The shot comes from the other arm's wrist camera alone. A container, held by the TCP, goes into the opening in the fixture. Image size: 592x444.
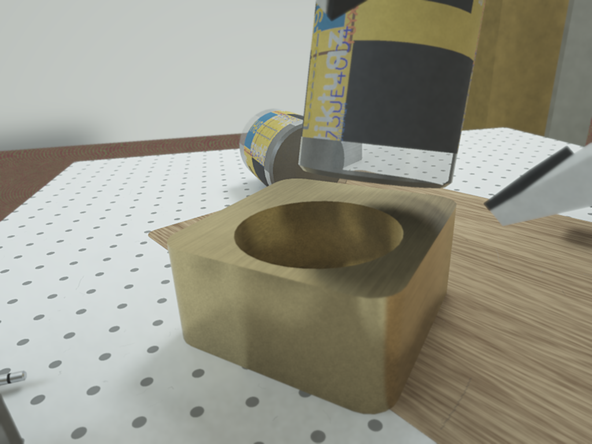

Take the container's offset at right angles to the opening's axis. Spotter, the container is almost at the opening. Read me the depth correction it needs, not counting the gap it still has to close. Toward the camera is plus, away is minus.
+21.1 mm

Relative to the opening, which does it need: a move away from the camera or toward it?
toward

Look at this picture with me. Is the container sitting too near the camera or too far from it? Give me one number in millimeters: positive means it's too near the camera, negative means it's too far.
-21.1 mm

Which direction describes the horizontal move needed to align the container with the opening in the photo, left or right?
Left

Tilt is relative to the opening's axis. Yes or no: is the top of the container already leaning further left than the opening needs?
no

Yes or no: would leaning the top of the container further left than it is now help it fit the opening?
yes

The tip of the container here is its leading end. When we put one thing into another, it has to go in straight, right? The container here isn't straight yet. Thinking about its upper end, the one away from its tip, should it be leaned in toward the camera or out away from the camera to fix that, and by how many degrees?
In toward the camera, 12 degrees.
